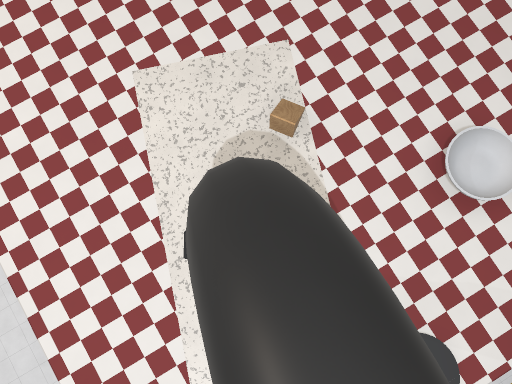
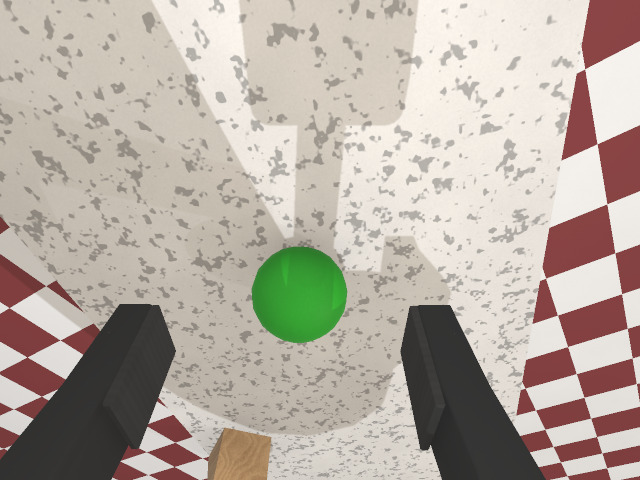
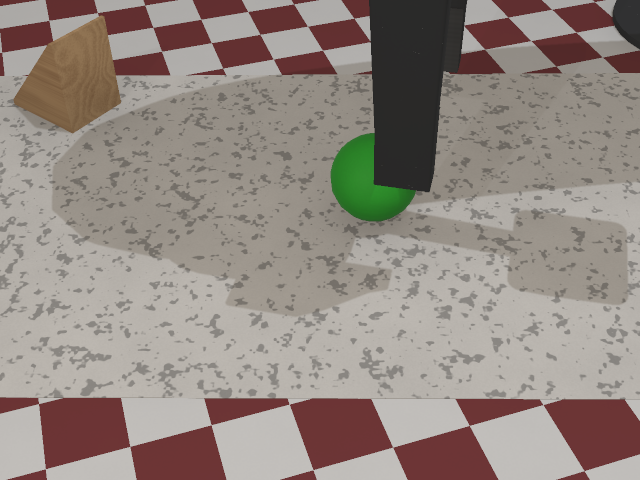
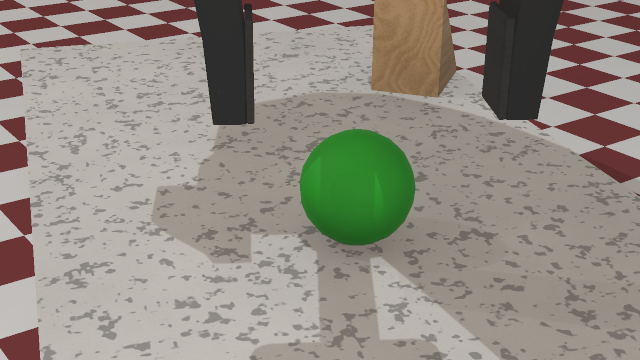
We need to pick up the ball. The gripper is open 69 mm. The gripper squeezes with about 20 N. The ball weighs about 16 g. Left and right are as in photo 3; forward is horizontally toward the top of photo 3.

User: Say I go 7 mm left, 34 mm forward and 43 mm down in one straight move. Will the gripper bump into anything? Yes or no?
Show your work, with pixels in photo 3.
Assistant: Path of the gripper's tip: (420, 116) to (394, 152)
Height above the table: 51 mm to 8 mm
After 31 mm, a finger hits the ball at (372, 184).
Answer: Yes
